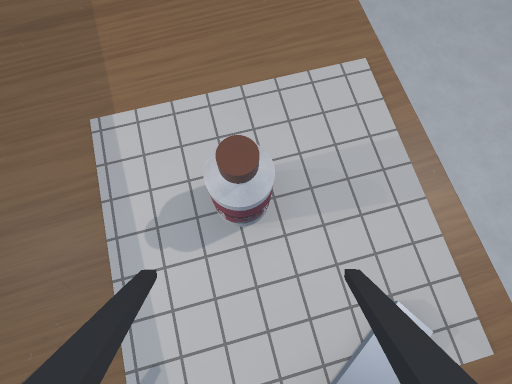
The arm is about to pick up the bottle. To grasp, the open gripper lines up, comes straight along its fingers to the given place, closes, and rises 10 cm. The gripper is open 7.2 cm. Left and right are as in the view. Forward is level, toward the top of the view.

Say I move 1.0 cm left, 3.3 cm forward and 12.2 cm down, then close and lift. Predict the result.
The fingers miss it, and close on air.

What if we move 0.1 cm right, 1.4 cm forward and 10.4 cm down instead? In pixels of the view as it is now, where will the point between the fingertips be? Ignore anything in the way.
(252, 259)

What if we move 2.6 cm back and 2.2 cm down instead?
(250, 338)

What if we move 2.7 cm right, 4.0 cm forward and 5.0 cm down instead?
(298, 204)

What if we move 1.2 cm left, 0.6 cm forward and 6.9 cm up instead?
(184, 222)
